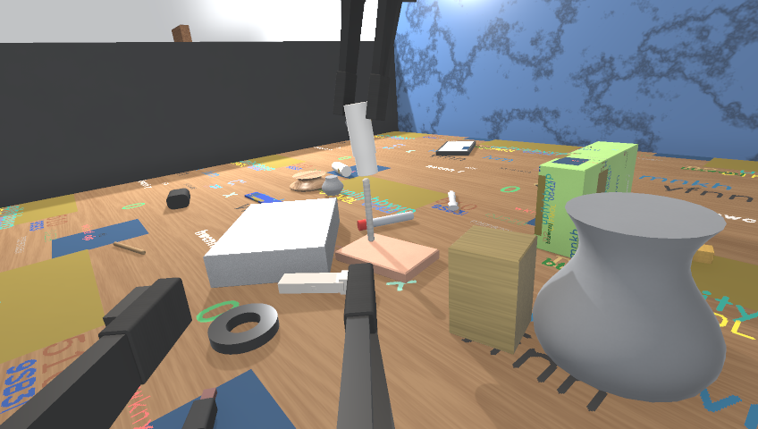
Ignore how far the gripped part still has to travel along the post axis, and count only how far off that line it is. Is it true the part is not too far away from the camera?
Yes
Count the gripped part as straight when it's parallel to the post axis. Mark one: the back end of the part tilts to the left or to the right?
left
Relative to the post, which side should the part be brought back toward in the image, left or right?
Left
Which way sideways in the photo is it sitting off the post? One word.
right
